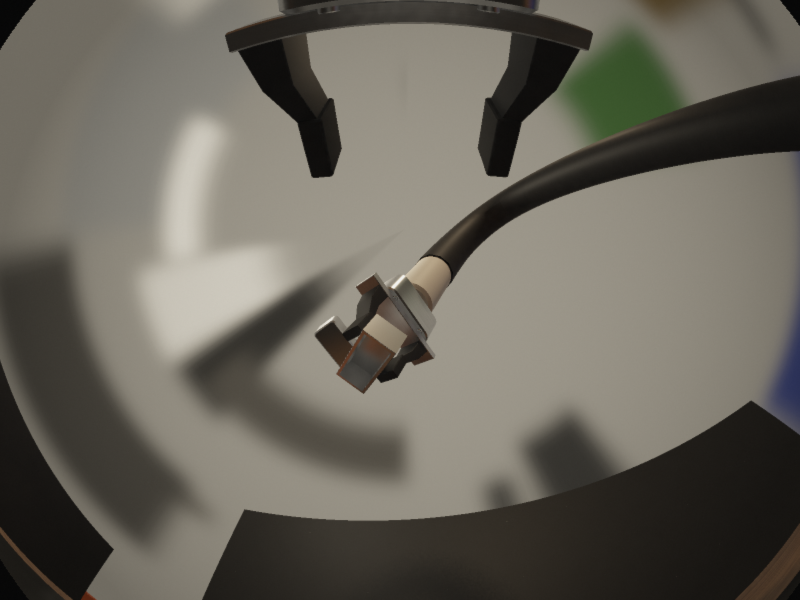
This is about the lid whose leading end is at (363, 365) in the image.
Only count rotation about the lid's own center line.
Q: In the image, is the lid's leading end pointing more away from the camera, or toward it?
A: toward

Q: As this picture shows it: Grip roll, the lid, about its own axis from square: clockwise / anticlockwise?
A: anticlockwise

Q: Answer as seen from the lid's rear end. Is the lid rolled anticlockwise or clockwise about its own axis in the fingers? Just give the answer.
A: clockwise

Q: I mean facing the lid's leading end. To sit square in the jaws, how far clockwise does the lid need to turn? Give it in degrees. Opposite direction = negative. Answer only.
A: 23

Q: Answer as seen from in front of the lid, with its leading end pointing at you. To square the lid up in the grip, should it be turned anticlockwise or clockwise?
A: clockwise
